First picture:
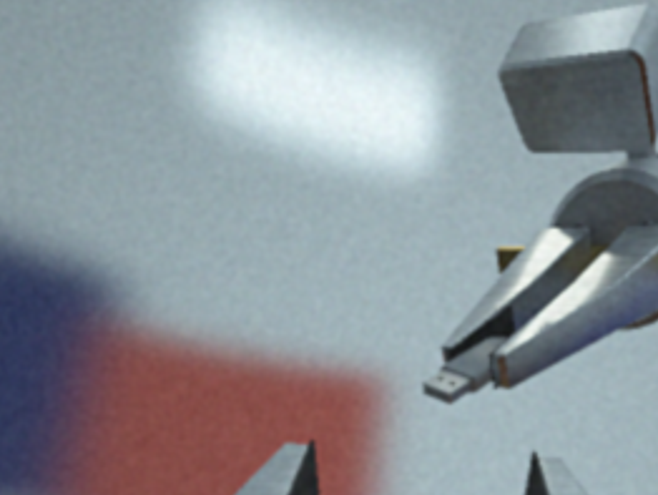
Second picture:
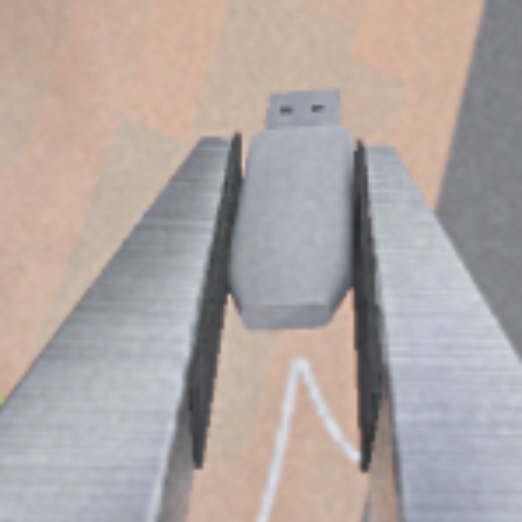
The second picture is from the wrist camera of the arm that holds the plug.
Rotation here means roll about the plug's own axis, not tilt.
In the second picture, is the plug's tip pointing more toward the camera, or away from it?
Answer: away

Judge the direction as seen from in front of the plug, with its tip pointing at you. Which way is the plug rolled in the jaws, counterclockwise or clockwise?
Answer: clockwise
